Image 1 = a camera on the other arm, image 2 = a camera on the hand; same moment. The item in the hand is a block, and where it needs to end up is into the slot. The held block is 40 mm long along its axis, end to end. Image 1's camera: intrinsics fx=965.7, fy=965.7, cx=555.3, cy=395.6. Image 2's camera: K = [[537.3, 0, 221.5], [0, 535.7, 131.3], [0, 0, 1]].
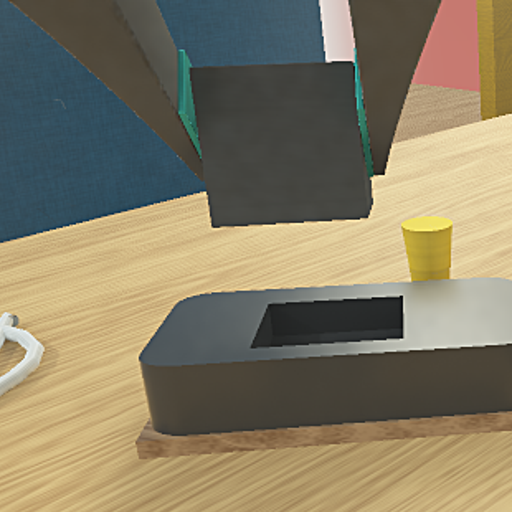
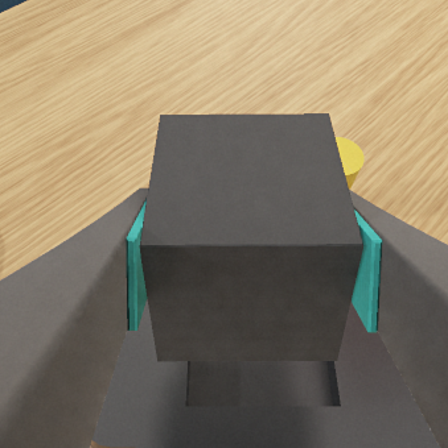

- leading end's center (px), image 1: (299, 215)
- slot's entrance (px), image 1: (332, 320)
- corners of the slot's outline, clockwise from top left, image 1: (268, 303), (403, 295), (403, 338), (249, 348)
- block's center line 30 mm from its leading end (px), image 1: (285, 104)
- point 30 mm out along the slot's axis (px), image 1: (321, 221)
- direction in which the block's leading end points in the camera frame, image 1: [0.04, 0.95, 0.29]
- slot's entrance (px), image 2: (259, 332)
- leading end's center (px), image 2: (244, 286)
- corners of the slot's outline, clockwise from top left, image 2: (192, 270), (320, 270), (340, 406), (185, 406)
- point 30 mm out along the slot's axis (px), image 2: (265, 279)
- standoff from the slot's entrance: 33 mm
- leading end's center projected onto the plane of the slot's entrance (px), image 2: (241, 343)
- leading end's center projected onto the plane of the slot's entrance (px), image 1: (312, 325)

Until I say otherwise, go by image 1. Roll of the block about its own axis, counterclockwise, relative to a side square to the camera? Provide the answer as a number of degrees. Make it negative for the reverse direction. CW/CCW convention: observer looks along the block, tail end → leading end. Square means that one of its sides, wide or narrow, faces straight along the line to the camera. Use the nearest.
-7

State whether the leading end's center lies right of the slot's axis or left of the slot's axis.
left

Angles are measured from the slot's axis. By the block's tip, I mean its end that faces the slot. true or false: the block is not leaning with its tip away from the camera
true

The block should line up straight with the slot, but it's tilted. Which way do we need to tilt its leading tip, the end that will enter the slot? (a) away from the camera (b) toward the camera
a

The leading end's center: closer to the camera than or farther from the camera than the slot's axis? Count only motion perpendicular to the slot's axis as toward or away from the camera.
closer

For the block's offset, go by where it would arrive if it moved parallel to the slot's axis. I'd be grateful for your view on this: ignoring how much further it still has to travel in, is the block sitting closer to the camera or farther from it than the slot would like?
closer

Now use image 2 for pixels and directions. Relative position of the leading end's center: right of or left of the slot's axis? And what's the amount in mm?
left, 5 mm
